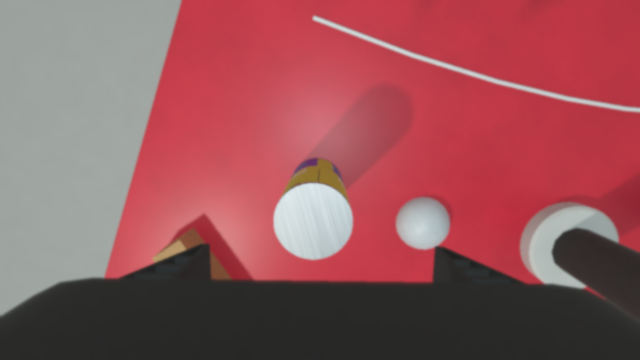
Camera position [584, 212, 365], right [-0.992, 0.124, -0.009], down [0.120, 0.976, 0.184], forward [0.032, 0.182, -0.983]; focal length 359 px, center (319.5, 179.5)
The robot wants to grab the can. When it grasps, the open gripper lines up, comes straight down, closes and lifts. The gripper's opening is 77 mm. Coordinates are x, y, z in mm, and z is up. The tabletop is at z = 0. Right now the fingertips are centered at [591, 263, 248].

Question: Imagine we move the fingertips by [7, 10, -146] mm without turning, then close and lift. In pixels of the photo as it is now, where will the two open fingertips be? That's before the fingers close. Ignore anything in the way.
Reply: [264, 195] and [366, 197]

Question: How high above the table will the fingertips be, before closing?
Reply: 102 mm

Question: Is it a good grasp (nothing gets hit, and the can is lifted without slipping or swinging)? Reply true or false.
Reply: true

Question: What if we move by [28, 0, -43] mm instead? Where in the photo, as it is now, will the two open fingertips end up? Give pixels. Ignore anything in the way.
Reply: [180, 232] and [345, 234]

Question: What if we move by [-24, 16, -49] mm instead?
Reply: [297, 247] and [456, 249]

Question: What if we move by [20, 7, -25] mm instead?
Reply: [185, 260] and [368, 262]
